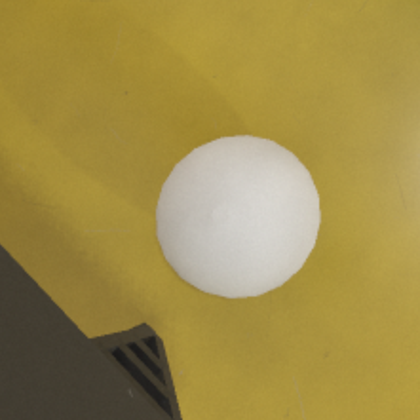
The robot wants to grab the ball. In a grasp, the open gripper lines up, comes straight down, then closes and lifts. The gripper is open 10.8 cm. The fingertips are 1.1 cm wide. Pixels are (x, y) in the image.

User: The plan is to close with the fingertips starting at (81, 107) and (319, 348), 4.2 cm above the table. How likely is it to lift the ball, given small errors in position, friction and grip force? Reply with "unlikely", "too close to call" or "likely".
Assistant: too close to call
